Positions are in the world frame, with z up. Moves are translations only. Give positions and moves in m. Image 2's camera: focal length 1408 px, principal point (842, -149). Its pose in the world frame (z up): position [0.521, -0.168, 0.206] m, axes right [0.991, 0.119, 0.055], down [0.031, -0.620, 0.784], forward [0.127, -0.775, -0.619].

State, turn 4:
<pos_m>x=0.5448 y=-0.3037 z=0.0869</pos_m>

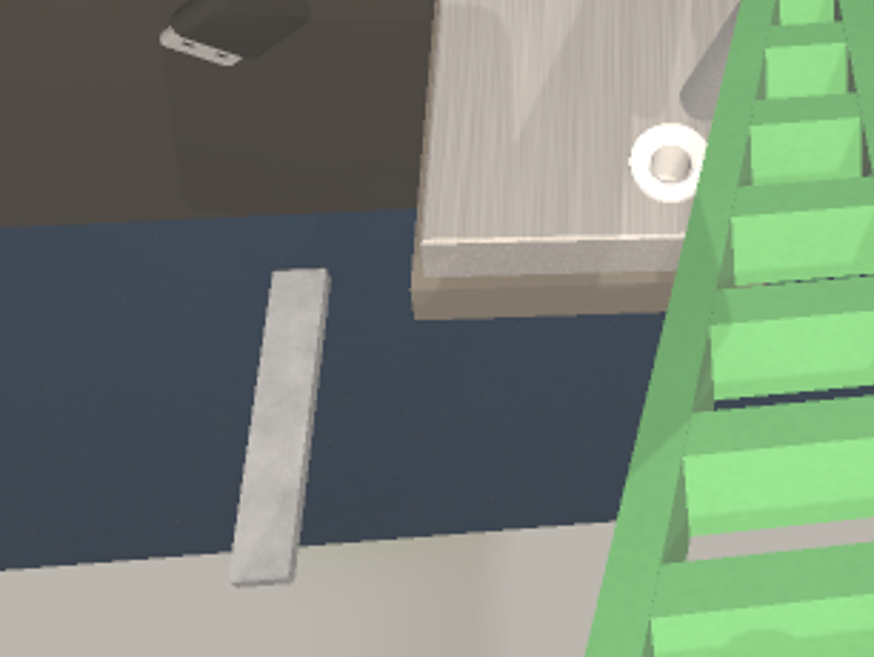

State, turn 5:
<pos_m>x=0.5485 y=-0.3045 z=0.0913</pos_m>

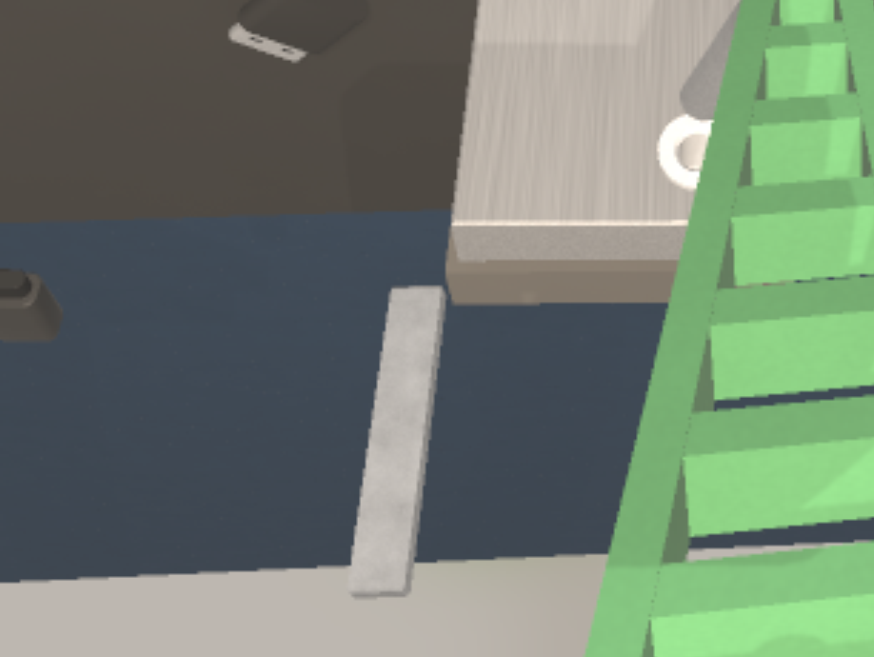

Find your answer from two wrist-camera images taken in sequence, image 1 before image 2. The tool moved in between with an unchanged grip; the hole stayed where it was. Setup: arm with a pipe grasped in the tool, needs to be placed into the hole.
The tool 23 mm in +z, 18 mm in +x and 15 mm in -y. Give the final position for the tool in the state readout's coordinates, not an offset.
x=0.5665 y=-0.3195 z=0.1143
